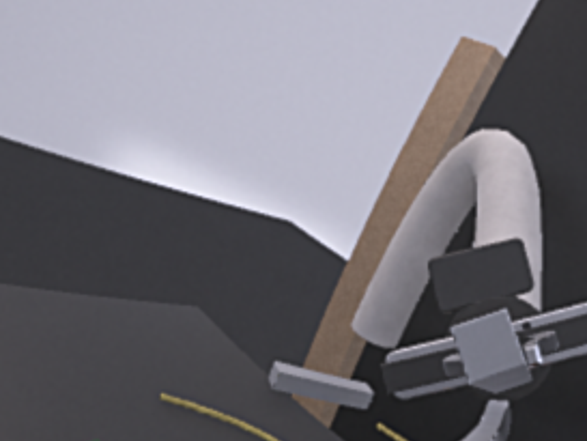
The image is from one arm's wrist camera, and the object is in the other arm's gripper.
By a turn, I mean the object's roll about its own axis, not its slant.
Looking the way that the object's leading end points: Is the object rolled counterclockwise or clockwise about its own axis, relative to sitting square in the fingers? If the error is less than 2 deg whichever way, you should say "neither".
clockwise
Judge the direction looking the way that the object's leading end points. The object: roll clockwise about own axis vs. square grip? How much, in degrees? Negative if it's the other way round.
4
